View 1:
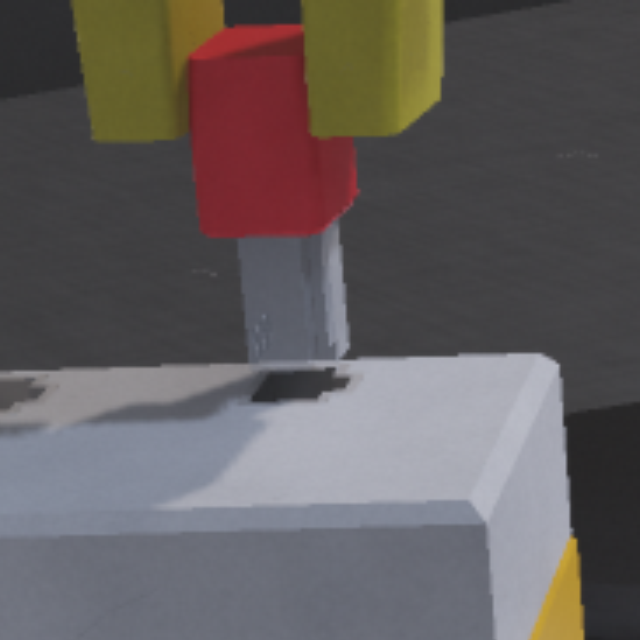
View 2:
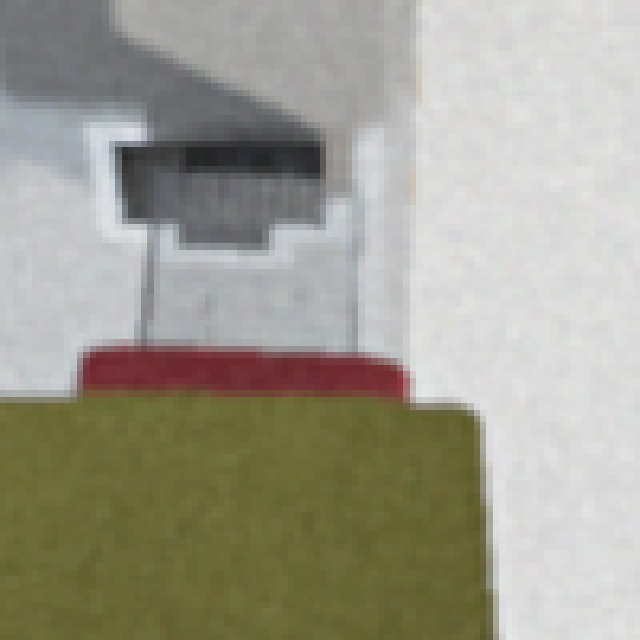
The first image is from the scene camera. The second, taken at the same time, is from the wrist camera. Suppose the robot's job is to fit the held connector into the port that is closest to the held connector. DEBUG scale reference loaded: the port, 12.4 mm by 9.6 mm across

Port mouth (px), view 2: (220, 183)
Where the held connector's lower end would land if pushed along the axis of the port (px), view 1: (295, 379)
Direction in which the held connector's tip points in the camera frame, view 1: [0.07, 0.91, 0.41]
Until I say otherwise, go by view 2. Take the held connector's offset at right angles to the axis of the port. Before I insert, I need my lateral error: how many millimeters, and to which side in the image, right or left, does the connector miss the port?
2 mm, right
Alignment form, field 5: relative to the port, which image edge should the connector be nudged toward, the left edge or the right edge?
Left edge
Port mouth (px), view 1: (293, 385)
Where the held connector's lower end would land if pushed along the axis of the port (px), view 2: (259, 181)
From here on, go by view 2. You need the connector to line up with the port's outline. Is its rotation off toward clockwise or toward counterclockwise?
It's off toward clockwise.
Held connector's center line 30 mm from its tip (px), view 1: (266, 73)
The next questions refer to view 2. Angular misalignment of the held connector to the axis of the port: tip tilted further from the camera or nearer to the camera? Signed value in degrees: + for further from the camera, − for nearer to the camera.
0
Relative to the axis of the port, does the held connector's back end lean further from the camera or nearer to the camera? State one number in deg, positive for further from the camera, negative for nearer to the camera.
0
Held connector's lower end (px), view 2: (257, 212)
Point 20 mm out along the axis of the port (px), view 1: (275, 197)
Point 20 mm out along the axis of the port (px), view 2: (198, 462)
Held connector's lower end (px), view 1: (293, 357)
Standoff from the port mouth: 2 mm
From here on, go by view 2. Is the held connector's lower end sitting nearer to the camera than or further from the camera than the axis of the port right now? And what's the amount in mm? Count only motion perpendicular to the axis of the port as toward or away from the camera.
0 mm
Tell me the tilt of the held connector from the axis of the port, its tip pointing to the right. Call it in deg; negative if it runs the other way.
0
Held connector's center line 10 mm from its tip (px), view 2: (248, 347)
